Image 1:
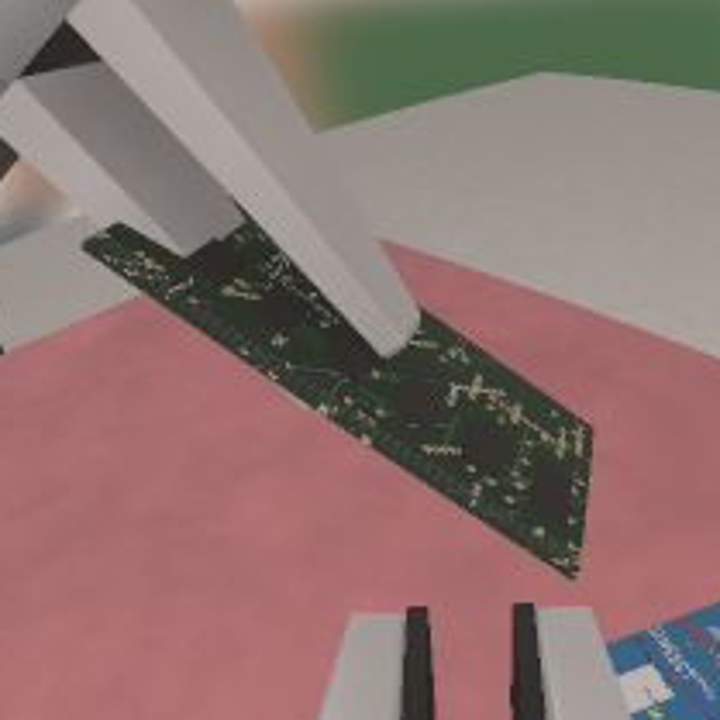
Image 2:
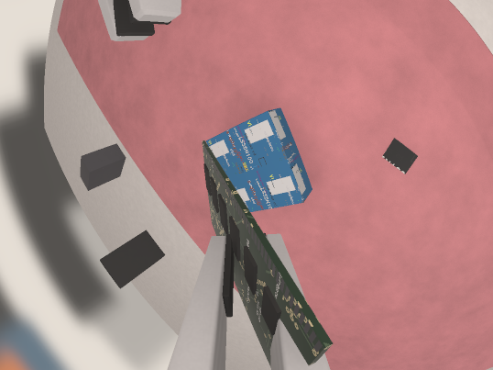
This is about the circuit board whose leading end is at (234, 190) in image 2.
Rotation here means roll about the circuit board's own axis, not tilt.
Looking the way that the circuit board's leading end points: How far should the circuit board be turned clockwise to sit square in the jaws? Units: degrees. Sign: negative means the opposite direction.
-18.8

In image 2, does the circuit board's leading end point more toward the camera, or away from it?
Toward

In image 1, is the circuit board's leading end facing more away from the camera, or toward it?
Toward

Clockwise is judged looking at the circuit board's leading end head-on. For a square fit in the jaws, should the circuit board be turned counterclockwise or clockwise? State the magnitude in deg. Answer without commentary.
Clockwise, 18.8 degrees

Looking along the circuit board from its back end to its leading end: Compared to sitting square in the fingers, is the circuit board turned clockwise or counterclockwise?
Clockwise
